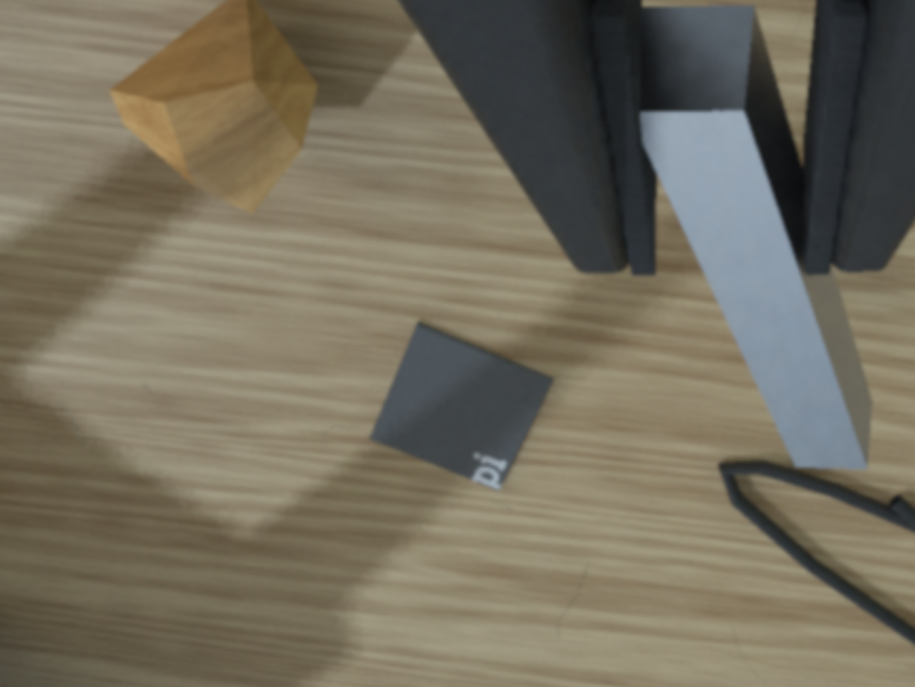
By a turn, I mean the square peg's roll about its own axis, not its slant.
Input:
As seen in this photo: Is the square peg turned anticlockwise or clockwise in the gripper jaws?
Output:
Clockwise
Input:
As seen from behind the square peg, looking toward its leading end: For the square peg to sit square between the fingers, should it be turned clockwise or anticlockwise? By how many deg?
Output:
6° anticlockwise
